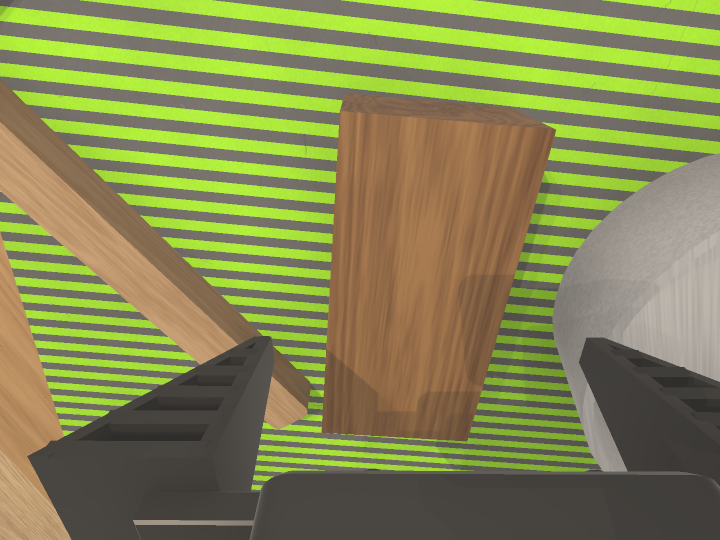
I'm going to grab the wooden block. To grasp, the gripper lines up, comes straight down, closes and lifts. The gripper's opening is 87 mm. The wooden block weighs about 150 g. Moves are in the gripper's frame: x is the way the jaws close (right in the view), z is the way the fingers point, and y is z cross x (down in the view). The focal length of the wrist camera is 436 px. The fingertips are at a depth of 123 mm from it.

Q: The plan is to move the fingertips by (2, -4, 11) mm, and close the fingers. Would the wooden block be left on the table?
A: Yes

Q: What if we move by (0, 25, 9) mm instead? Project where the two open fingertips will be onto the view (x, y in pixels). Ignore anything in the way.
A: (285, 391) and (550, 392)

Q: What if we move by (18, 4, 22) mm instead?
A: (340, 317) and (605, 318)
